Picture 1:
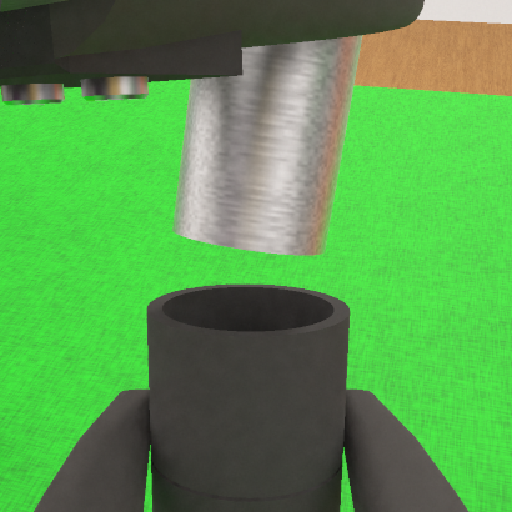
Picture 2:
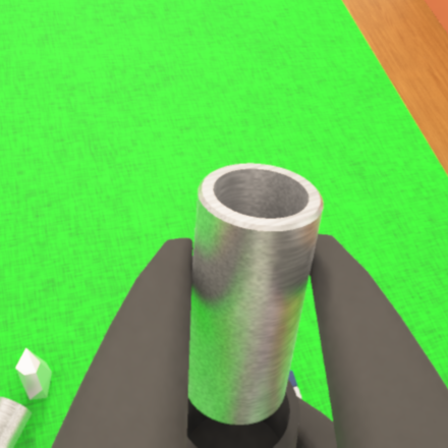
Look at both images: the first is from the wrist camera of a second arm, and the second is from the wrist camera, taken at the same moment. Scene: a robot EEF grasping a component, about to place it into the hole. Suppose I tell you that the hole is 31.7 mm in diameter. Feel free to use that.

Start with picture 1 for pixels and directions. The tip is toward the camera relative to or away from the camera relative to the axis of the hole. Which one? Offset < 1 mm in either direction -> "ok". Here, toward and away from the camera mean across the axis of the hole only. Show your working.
Picture 1: tip at [248, 239], hole at [247, 306]
Picture 2: tip at [234, 380], hole at [234, 407]
Let g be the gap along the axis, d the offset away from picture 1's camera, and s the offset to the right in picture 1
s ≈ 0.0 mm
In picture 1 it looks 12.1 mm out along the axis: 0.97 g + 0.26 d = 12.1
In picture 2 it looks 0.0 mm across the axis (right is positive): -0.59 d + 0.81 s = 0.0
Solving: g = 12.5 mm, d = 0.0 mm
Final answer: ok

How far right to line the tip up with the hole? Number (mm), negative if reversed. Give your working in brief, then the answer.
Tip at [248, 239], hole at [247, 306]
Gap along the axis ≈ 12.5 mm
Pushed straight in, it lands at [247, 306]
Its miss has a component of 0.1 px right
Scale that way ≈ 5.4 px/mm
Offset = 0.1 / 5.4 = 0.0 mm
Final answer: 0.0

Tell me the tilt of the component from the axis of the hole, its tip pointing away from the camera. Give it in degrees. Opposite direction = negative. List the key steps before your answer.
If it were straight, the component would be seen about 80° from end-on
It's seen about 83° from end-on
Its rear end leans 83 - 80 = 3° away from the camera, so its tip points toward the camera
Final answer: -3

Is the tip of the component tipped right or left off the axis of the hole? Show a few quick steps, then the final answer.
Tip at [248, 239]
30 mm back along its center line: [274, 66]
If it were straight, that would be at [250, 64]
The difference has a component of 24.1 px right
At about 5.89 px/mm, that's 24.1 / 5.89 = 4.1 mm
Its rear end leans asin(4.1 / 30) = 8° that way, so its tip points left
Final answer: left
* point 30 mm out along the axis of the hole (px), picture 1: [249, 139]
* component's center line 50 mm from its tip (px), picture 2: [255, 230]
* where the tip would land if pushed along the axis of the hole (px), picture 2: [234, 407]

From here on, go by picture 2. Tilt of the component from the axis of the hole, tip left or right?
left
